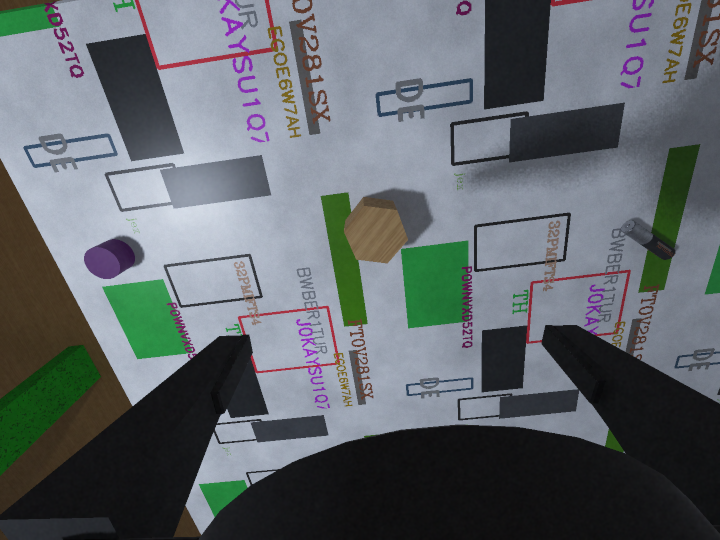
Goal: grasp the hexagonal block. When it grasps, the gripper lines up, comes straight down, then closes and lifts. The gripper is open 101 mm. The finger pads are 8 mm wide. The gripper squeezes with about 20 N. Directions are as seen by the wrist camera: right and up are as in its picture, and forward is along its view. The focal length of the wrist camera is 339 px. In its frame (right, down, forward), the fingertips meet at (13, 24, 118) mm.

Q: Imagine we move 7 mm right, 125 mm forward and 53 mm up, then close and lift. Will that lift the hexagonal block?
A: Yes

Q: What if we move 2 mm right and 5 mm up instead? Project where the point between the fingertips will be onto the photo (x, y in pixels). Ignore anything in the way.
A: (400, 325)

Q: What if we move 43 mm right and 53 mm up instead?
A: (520, 184)
